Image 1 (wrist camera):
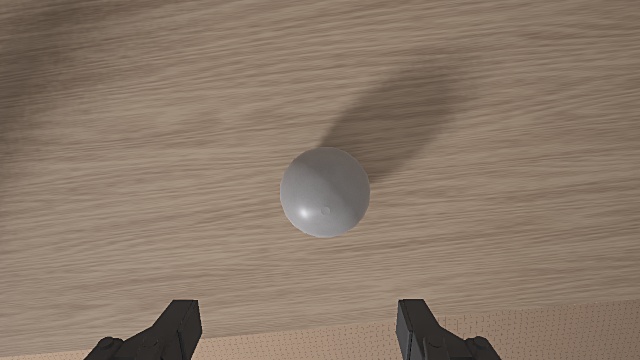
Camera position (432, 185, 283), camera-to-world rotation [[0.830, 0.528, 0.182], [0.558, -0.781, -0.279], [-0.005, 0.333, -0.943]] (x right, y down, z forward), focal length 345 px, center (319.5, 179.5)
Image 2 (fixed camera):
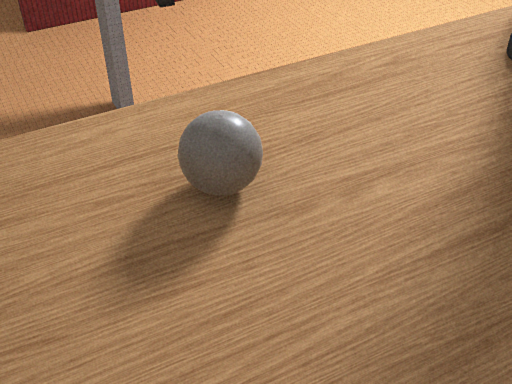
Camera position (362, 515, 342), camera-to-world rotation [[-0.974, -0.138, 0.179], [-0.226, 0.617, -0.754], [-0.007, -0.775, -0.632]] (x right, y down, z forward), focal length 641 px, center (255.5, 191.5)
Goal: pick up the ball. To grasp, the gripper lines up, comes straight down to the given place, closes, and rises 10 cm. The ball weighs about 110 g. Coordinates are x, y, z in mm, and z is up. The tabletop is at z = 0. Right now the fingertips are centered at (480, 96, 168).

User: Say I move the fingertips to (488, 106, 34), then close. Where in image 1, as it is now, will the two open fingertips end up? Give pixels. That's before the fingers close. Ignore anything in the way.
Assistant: (272, 190) and (376, 190)

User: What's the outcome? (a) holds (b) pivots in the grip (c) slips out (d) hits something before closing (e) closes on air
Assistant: a

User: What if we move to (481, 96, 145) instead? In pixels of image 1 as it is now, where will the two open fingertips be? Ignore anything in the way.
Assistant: (217, 283) and (388, 282)

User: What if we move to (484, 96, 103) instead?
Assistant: (241, 241) and (378, 240)

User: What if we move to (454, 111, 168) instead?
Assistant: (157, 259) and (366, 258)

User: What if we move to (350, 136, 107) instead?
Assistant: (38, 47) and (206, 46)
